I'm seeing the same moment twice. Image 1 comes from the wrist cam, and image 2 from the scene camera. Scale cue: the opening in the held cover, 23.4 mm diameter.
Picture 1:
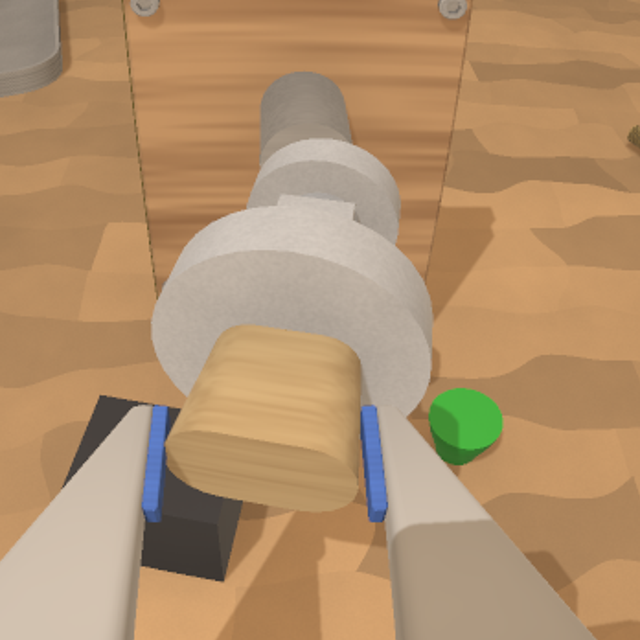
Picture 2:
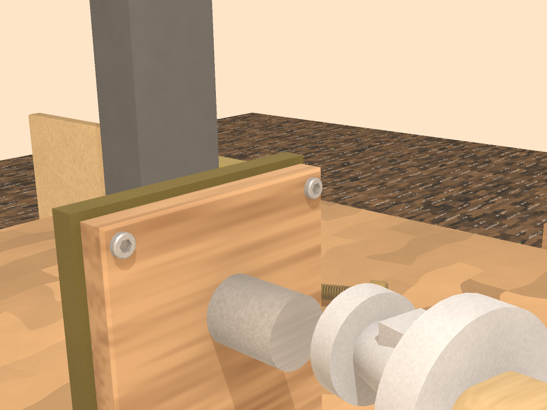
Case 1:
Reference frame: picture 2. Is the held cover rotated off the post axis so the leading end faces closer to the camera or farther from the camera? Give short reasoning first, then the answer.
If it were straight, the held cover would be seen about 56° from end-on
It's seen about 46° from end-on
Its rear end leans 56 - 46 = 10° closer to the camera, so its leading end points farther from the camera
So: farther

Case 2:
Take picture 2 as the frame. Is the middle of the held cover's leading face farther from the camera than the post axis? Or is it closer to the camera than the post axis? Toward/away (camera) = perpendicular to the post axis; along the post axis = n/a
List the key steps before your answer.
Picture 2: leading end at x=356, y=338, post at x=297, y=333
Picture 1: leading end at x=327, y=201, post at x=307, y=164
Let g be the gap along the axis, d the offset away from picture 2's camera, and s the offset downward in picture 2
s ≈ -4.3 mm
In picture 2 it looks 14.9 mm out along the axis: 0.79 g + 0.61 d + 0.01 s = 14.9
In picture 1 it looks 3.4 mm across the axis (right is positive): 0.79 d - 0.61 s = 3.4
Solving: g = 18.2 mm, d = 1.0 mm
So: farther

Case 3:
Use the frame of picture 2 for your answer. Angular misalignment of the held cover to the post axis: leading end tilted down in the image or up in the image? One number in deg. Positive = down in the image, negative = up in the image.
-6

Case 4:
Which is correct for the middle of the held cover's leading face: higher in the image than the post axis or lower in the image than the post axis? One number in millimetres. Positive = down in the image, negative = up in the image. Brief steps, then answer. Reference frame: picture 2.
Leading end at x=356, y=338, post at x=297, y=333
Gap along the axis ≈ 18.2 mm
Pushed straight on, it lands at x=304, y=319
Its miss has a component of 15.7 px up in the image
Scale that way ≈ 3.64 px/mm
Offset = 15.7 / 3.64 = 4.3 mm
So: -4.3
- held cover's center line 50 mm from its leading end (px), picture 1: x=281, y=387
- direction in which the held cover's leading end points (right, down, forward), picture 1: [0.21, -0.64, 0.74]
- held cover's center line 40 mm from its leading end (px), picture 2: x=472, y=400
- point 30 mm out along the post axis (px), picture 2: x=385, y=367
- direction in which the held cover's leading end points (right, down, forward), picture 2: [-0.56, -0.21, 0.80]
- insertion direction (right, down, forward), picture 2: [-0.72, -0.18, 0.67]
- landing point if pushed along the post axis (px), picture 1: x=321, y=152

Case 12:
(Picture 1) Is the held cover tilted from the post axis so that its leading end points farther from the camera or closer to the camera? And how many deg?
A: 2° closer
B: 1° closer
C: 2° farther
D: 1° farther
C

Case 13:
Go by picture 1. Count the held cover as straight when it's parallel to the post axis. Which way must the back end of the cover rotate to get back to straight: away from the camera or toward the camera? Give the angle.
Away from the camera, 2°
